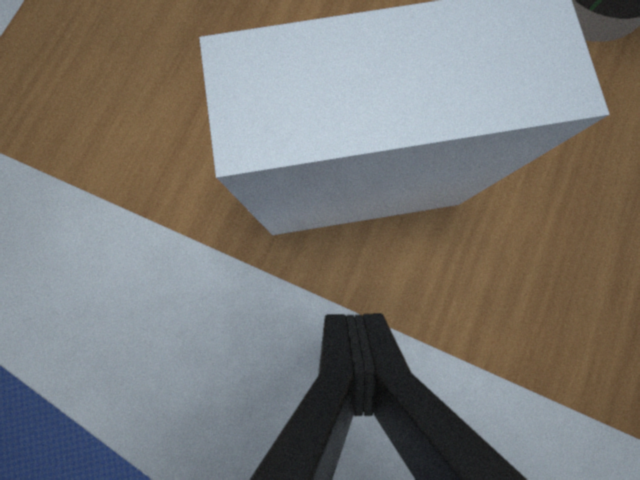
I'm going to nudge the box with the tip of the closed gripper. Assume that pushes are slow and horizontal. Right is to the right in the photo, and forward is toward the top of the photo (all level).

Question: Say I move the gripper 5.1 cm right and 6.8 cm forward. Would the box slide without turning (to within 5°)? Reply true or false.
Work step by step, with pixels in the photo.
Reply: The push goes from [353, 333] to [492, 138].
In the photo, it goes mostly up.
The center of mass is at [372, 148]. Projected to the push's height, it's at [376, 138].
The push's line passes right of the center of mass.
Pushing up, right of the center of mass, turns it counterclockwise.
Answer: false
